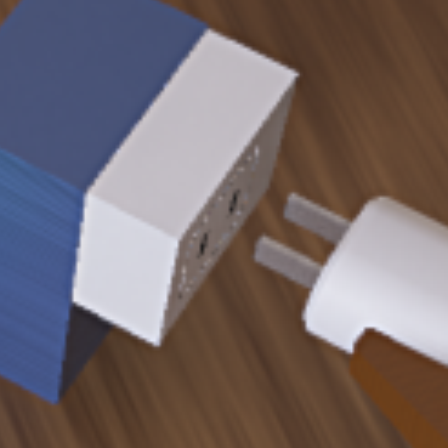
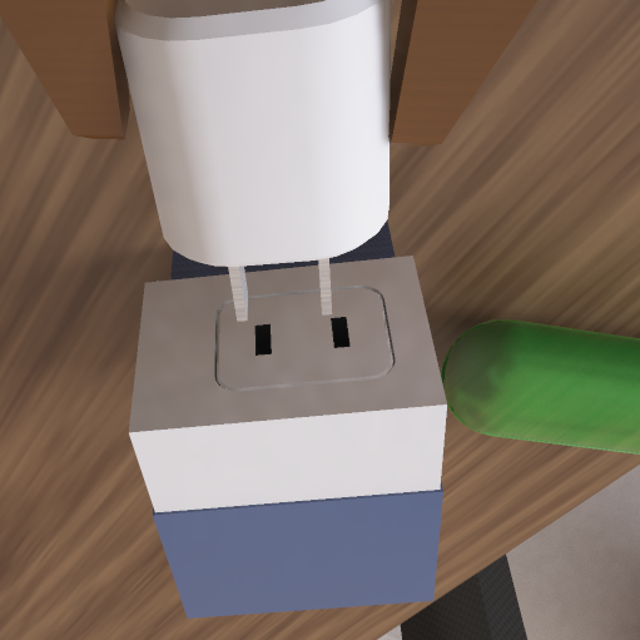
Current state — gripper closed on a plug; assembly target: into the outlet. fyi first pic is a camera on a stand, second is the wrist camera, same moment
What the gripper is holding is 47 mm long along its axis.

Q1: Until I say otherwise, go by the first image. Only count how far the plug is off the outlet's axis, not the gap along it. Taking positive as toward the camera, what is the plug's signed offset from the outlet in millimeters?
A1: +2.5 mm
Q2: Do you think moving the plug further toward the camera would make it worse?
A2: Yes
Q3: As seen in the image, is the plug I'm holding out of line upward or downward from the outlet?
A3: upward
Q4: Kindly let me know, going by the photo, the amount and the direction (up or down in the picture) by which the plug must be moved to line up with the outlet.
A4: Down, 4.4 mm
